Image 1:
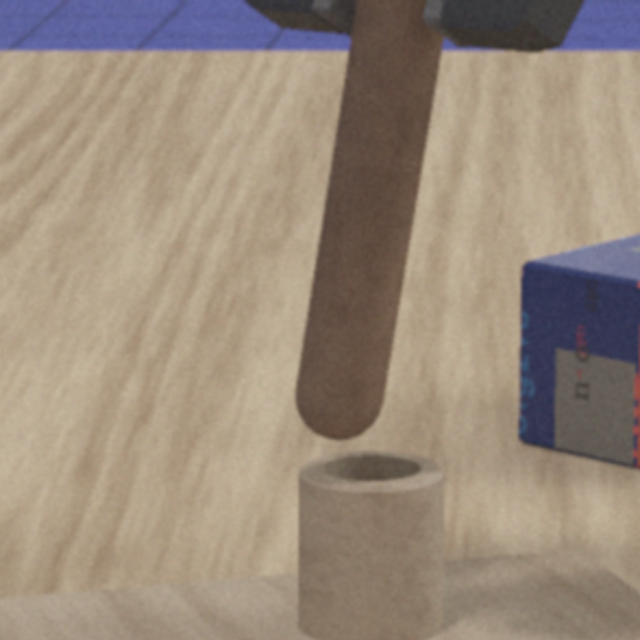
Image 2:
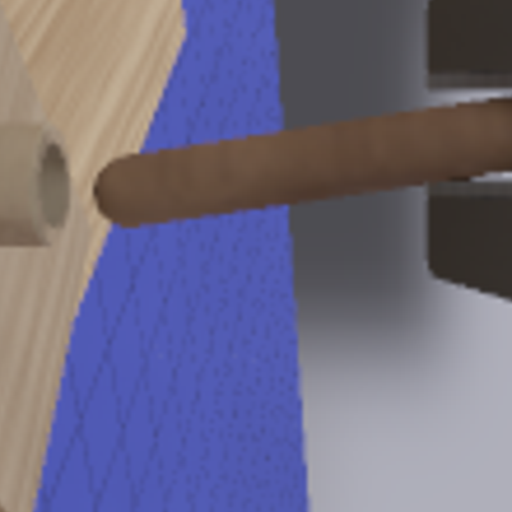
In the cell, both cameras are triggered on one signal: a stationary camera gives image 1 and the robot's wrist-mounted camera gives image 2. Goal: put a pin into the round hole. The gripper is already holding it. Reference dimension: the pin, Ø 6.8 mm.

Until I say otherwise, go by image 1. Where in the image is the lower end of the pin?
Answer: (332, 437)
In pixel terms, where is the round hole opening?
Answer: (371, 468)
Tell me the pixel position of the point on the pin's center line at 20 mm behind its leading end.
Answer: (373, 184)
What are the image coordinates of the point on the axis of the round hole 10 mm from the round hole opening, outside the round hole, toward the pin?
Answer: (371, 341)
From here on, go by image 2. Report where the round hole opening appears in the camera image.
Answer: (53, 184)
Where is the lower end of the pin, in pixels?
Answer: (96, 196)
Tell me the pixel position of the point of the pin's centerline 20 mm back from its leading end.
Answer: (305, 164)
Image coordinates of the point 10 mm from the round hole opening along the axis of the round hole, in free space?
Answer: (161, 185)
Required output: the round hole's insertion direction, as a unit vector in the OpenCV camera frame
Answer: [-0.99, 0.00, 0.11]
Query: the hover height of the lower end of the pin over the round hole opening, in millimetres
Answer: 3.0
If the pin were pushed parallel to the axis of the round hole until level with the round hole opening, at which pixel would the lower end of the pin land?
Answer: (65, 196)
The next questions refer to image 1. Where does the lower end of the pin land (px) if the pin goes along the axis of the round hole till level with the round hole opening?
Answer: (332, 475)
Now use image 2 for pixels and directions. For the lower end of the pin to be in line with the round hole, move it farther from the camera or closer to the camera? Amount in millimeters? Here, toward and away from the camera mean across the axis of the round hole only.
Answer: 3.5 mm closer
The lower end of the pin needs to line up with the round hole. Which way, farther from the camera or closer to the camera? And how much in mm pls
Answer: 3.5 mm closer
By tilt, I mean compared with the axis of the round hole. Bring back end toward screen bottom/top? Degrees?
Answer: Toward screen bottom, 9°
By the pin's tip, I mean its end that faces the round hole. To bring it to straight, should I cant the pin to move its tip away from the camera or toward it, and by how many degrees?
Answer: Tip toward the camera, 3°
